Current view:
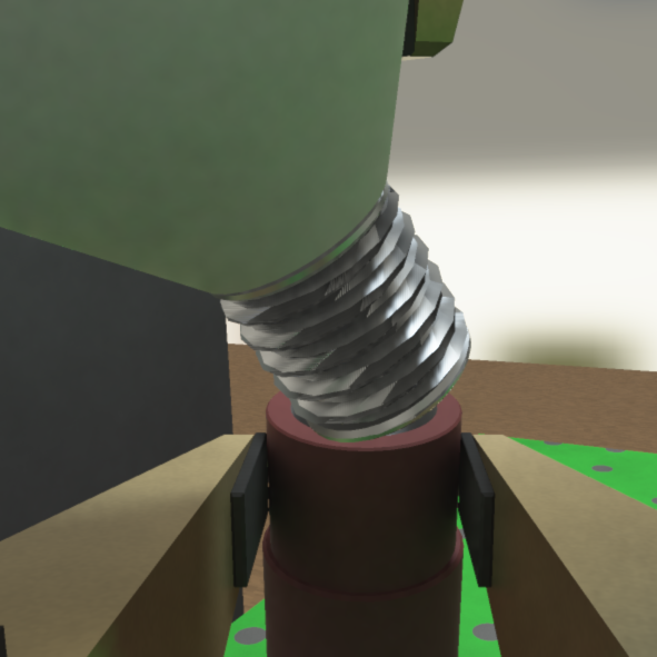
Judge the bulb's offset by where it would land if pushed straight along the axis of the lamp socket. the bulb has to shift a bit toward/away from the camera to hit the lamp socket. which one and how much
away, 32.3 mm

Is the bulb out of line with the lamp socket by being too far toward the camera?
Yes

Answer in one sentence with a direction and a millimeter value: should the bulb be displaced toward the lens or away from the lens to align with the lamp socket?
It should be displaced 32.3 mm away from the lens.

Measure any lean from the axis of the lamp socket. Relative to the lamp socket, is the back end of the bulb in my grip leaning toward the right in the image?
No

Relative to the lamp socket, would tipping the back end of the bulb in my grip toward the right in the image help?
Yes

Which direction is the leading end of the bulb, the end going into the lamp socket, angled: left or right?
right

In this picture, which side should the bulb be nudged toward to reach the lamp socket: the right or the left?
It should be nudged toward the left.

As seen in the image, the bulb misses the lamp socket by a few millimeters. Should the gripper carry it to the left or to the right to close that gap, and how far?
To the left, 3.6 mm

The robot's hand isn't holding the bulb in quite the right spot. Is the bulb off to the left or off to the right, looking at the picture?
It's off to the right.

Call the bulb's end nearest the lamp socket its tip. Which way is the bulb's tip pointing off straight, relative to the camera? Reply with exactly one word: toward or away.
away
